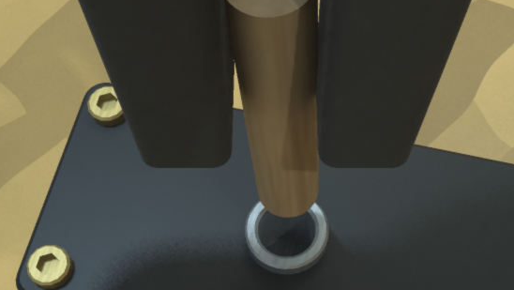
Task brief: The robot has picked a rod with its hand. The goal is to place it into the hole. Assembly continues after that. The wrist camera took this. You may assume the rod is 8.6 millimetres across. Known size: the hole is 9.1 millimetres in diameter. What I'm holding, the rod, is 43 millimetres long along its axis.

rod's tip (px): [288, 189]
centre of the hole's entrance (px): [286, 228]
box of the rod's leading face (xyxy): [258, 162, 318, 217]
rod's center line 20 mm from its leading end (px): [281, 116]
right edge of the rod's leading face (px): [318, 189]
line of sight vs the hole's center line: 22.7 deg
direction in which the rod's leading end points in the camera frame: [0.06, 0.34, 0.94]
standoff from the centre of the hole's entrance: 10.9 mm
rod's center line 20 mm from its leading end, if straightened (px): [288, 115]
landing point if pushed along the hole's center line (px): [288, 220]
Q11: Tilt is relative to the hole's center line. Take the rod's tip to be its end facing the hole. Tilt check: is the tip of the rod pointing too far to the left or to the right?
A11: right
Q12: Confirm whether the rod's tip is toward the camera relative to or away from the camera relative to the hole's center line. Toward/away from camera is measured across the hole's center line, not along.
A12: away
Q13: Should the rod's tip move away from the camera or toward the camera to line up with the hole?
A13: toward
